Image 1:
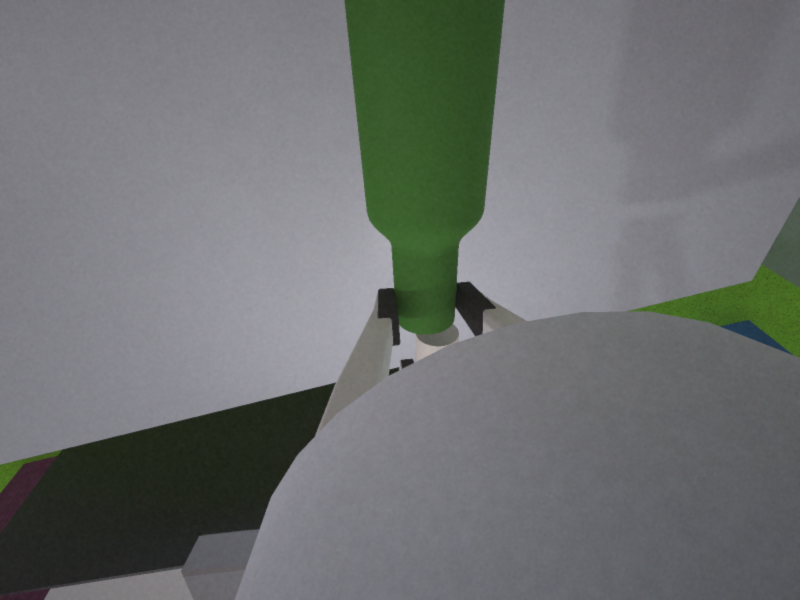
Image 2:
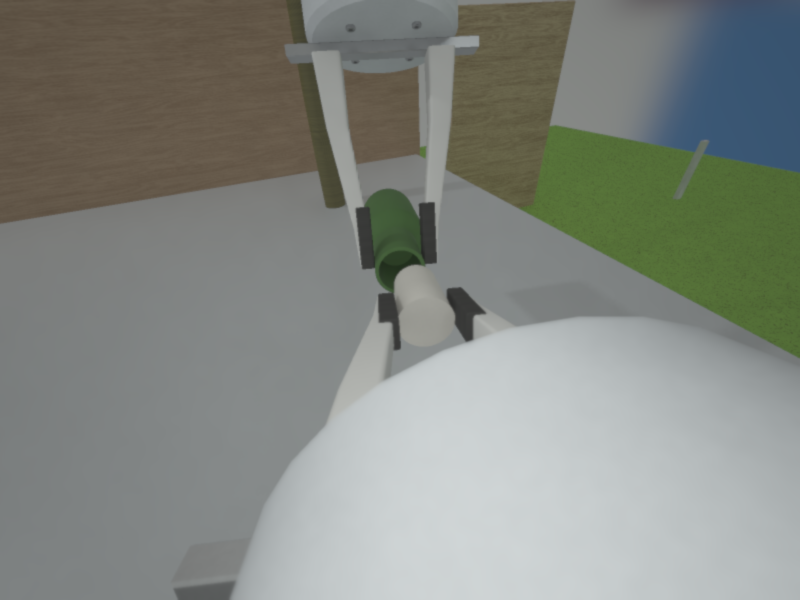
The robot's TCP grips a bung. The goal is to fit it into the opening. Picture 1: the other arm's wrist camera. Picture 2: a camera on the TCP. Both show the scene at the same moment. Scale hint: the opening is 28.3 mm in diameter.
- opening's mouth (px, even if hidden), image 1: (425, 316)
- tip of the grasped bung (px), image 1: (437, 332)
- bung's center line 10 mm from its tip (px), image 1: (436, 344)
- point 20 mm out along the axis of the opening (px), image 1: (425, 343)
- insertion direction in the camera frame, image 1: [-0.05, -0.84, -0.54]
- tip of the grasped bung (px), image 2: (415, 284)
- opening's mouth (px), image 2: (400, 271)
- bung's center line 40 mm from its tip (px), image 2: (425, 320)
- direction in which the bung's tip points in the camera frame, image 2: [-0.09, -0.49, 0.87]
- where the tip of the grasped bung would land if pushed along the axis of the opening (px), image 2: (412, 274)
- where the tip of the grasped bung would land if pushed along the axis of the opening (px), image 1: (437, 311)
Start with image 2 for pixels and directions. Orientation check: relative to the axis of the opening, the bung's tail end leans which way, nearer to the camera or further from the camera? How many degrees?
0 deg
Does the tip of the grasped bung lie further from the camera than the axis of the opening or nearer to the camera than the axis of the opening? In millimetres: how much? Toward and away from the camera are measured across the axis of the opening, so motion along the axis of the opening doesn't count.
further, 5 mm
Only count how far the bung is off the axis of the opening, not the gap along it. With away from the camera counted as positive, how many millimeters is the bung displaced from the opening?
5 mm
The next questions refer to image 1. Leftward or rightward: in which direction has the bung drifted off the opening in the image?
Rightward
